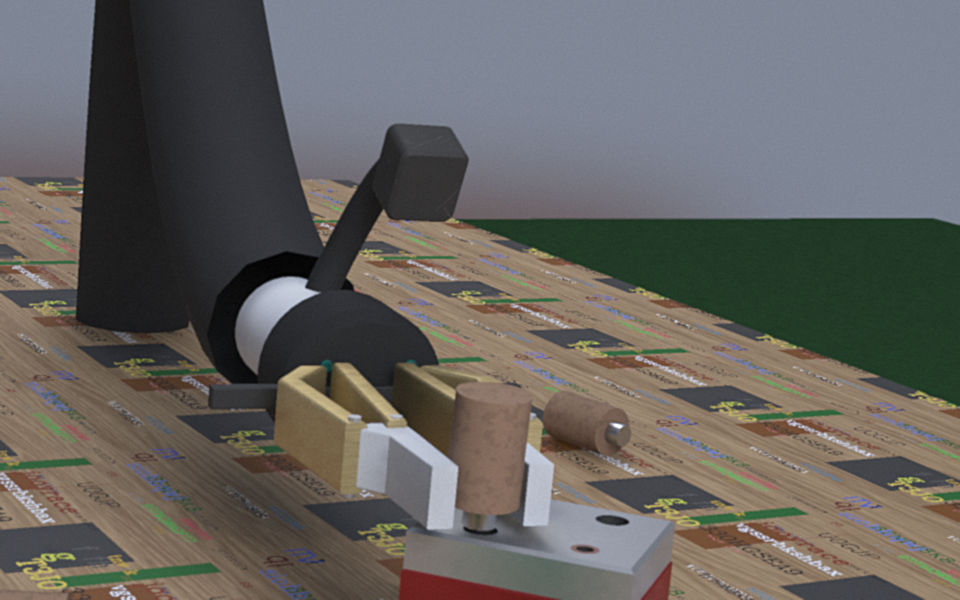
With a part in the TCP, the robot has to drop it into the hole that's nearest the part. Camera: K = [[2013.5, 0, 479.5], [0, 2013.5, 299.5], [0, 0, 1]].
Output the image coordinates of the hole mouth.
(480, 529)
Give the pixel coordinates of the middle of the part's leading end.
(478, 524)
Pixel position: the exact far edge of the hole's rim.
(481, 524)
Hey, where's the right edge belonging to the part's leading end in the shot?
(494, 526)
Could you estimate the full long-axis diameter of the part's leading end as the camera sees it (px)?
32 px
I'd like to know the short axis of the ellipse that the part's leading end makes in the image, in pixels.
11 px
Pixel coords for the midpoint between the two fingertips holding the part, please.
(491, 496)
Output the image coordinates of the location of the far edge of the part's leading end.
(479, 519)
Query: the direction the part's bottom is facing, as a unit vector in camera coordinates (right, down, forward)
[-0.11, 0.97, 0.23]
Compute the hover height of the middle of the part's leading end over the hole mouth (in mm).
3.0 mm
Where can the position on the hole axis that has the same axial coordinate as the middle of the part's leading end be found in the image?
(481, 520)
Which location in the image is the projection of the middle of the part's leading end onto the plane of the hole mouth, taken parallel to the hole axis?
(477, 533)
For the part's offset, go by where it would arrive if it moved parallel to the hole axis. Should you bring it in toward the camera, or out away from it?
Out away from it
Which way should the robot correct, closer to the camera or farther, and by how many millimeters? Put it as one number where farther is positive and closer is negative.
+4.6 mm
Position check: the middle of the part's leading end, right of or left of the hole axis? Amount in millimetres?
left, 0.8 mm
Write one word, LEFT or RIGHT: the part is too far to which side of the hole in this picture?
LEFT
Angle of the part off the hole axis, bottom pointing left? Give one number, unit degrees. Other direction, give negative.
1
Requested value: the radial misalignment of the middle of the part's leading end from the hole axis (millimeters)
4.7 mm
